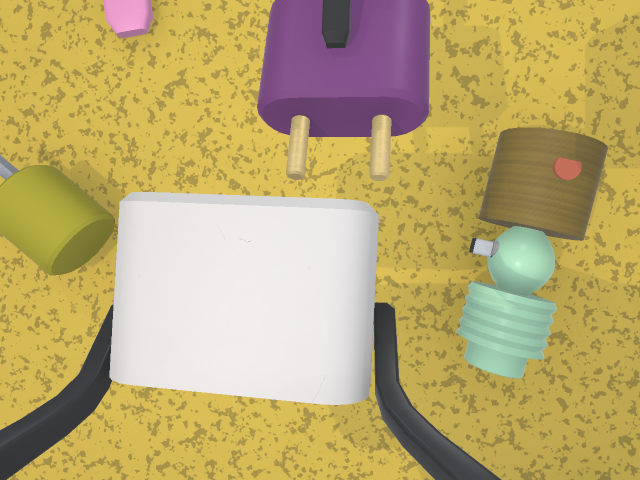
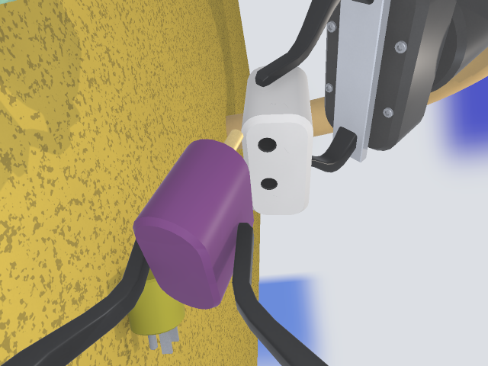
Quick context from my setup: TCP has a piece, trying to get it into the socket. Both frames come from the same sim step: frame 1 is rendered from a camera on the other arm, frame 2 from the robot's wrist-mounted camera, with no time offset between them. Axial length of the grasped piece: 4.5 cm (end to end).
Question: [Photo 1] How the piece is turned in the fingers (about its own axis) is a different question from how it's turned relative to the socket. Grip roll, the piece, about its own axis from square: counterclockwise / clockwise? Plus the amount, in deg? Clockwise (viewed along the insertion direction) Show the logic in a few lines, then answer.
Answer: Across its tip, its midline runs from [286, 176] to [388, 178]
Square in the fingers, that would run from [285, 176] to [388, 178]
So it's rolled about 1° clockwise
=> 1° clockwise
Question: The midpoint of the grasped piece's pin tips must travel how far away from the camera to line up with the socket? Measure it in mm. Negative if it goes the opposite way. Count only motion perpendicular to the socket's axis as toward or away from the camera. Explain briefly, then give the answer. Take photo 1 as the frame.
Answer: Photo 1: tip at [336, 177], socket at [279, 203]
Photo 2: tip at [240, 156], socket at [268, 165]
Let g be the gap along the axis, d the offset away from photo 1's camera, and s the offset to the right in photo 1
s ≈ 12.0 mm
In photo 1 it looks 6.6 mm out along the axis: 1.0 g - 0.09 d + 0.01 s = 6.6
In photo 2 it looks -9.4 mm across the axis (right is positive): -0.97 d - 0.23 s = -9.4
Solving: g = 7.1 mm, d = 6.8 mm
=> -6.8
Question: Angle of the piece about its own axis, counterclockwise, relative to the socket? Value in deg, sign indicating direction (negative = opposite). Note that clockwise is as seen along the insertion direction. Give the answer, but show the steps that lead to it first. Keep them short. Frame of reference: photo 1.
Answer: Across its tip, its midline runs from [286, 176] to [388, 178]
Matched to the socket, that would run from [285, 176] to [388, 178]
So it's rolled about 1° clockwise
=> -1
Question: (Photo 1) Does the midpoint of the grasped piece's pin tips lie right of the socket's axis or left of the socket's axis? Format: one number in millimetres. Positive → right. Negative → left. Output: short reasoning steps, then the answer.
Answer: Tip at [336, 177], socket at [279, 203]
Gap along the axis ≈ 7.2 mm
Pushed straight in, it lands at [334, 209]
Its miss has a component of 55.3 px right
Scale that way ≈ 4.62 px/mm
Offset = 55.3 / 4.62 = 12.0 mm
=> 12.0
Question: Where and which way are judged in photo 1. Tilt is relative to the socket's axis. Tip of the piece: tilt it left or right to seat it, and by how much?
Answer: Right by 2°
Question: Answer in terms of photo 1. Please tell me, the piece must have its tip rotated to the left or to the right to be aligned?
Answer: To the right.
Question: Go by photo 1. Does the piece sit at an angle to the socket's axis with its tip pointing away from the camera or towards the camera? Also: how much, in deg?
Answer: 16° towards
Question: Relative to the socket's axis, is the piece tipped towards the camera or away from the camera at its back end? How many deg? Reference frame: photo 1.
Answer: 16° away
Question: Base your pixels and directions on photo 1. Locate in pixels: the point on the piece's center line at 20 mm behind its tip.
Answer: [342, 100]
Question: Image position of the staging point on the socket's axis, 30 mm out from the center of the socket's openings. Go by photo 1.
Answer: [287, 61]
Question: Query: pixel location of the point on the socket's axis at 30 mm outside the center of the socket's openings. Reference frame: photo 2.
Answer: [266, 231]
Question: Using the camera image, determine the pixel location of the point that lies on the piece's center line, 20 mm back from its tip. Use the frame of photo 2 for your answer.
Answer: [216, 200]
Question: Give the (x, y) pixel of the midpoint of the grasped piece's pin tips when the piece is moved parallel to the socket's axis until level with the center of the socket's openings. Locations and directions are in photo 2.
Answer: [241, 143]
